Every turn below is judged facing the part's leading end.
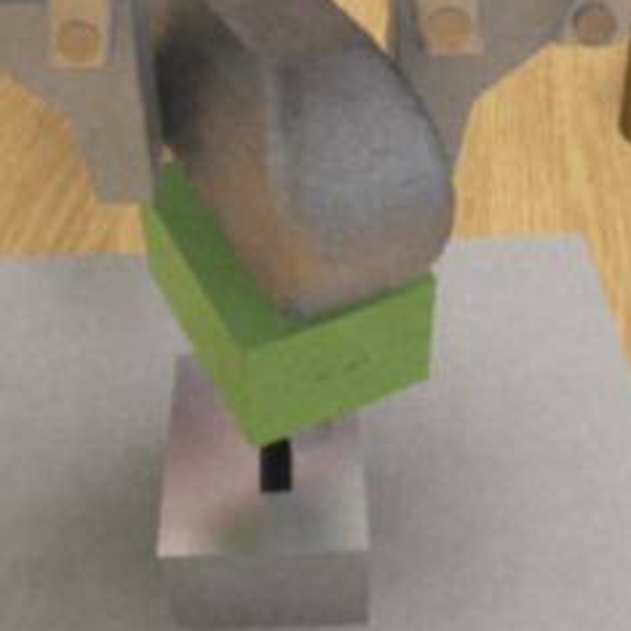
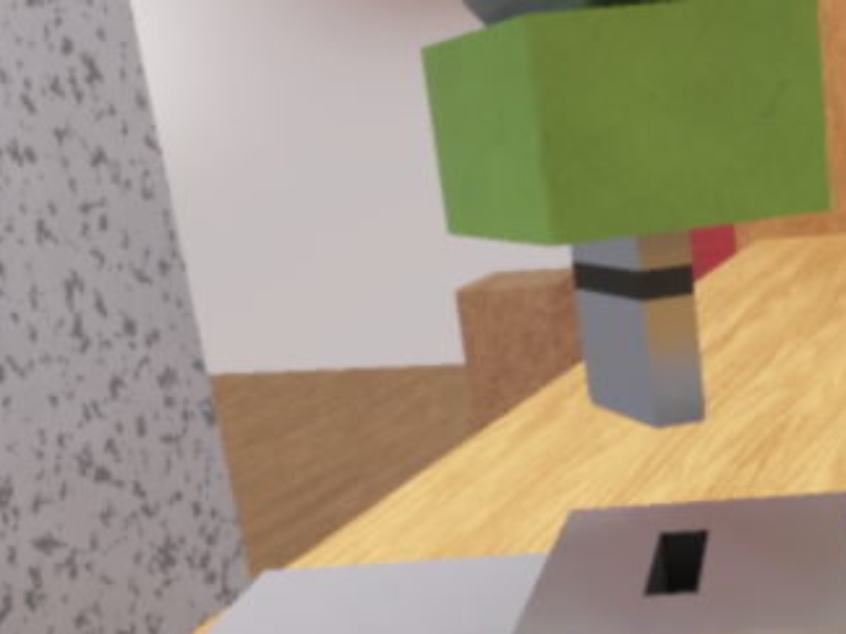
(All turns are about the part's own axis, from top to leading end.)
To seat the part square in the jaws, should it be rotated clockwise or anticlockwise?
Anticlockwise

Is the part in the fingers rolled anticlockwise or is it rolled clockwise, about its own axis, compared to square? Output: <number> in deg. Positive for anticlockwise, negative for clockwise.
-25
